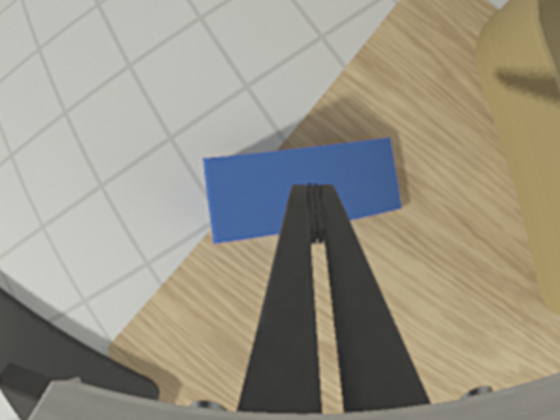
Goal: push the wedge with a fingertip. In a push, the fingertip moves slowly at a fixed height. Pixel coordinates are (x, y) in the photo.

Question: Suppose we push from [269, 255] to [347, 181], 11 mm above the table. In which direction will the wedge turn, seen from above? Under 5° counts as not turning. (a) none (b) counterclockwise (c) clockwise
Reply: b
